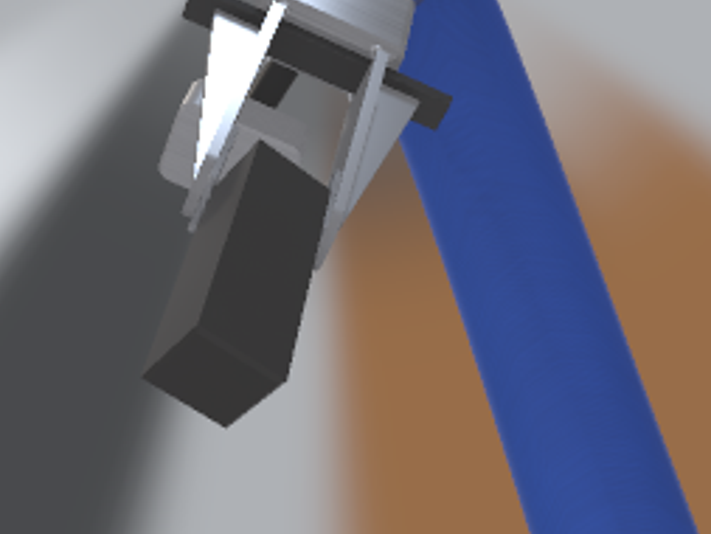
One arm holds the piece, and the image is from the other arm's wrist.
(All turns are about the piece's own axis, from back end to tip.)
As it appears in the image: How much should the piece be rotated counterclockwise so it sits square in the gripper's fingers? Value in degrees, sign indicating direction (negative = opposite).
16
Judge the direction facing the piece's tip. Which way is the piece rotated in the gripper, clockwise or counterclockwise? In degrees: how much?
Clockwise, 16 deg
